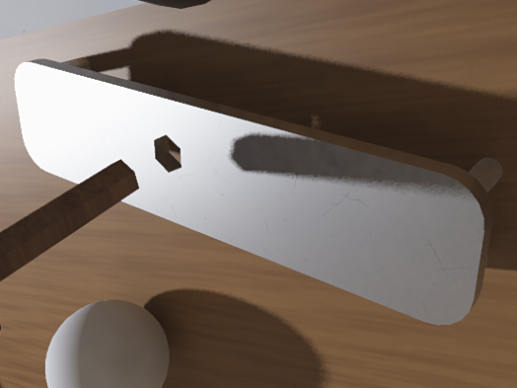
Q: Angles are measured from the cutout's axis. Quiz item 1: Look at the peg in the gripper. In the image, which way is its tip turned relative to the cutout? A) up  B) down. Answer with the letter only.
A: A
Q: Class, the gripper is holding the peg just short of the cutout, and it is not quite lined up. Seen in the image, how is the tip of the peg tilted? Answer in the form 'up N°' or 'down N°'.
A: up 7°
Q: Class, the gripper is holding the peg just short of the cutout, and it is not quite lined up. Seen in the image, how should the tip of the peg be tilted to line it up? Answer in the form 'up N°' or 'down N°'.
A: down 7°
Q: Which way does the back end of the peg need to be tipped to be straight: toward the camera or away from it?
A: The back end needs to be tipped toward the camera.
